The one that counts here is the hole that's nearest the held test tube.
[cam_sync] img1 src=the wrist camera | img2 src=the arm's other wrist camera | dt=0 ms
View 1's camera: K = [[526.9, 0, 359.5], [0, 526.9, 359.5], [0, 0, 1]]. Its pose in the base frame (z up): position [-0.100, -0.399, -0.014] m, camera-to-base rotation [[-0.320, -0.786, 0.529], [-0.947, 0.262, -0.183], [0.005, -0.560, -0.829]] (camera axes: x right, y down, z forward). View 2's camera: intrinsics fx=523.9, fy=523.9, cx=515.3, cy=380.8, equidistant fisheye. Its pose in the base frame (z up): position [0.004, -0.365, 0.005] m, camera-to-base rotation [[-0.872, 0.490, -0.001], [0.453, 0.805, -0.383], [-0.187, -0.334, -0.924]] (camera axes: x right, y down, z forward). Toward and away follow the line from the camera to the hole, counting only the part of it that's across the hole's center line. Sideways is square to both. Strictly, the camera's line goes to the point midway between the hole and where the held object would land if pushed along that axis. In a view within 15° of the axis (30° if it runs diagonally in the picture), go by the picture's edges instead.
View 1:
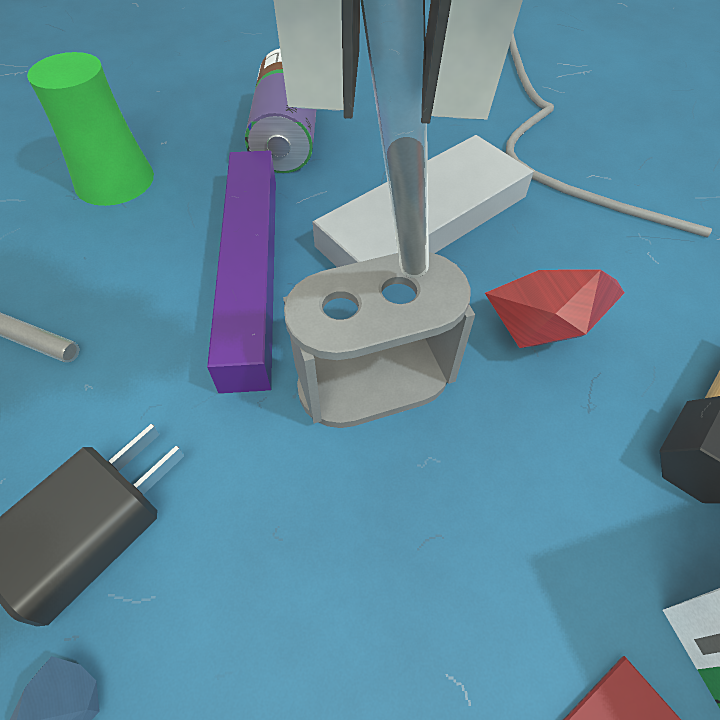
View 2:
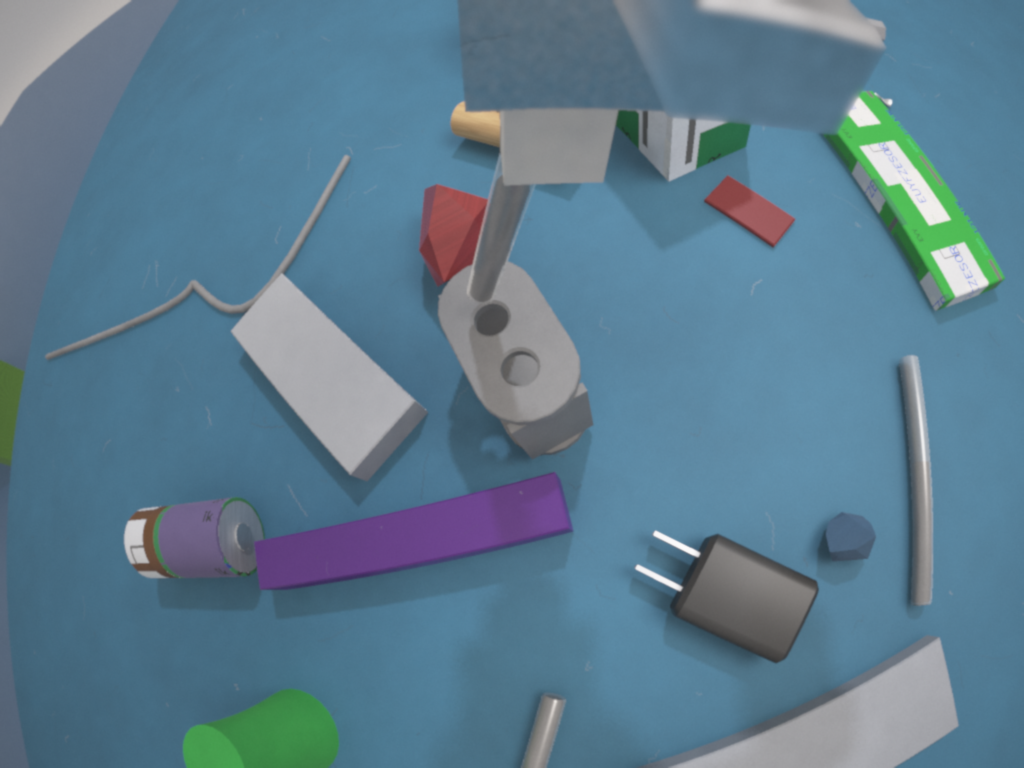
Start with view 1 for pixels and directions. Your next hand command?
Swing the held test tube's upper end 5° right and 21° farther from the camera, pivoting on its tip. Shift the held test tube 3.7 mm left. Then slide it straight in.
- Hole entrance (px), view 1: x=399, y=288
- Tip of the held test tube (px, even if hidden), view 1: x=414, y=265
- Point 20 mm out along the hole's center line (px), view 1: x=404, y=240
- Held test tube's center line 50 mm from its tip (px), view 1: x=406, y=166
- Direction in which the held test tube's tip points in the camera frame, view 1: [0.13, 0.24, 0.96]
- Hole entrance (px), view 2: x=490, y=318
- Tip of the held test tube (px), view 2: x=480, y=293
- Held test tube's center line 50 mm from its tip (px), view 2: x=509, y=198
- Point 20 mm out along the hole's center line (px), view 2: x=473, y=286
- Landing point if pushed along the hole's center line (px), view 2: x=488, y=307
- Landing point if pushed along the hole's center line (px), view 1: x=411, y=287
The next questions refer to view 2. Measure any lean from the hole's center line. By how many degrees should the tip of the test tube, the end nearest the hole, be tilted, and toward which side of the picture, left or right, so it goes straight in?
17° to the right
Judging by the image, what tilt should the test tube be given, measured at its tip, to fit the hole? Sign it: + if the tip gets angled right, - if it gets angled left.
17°
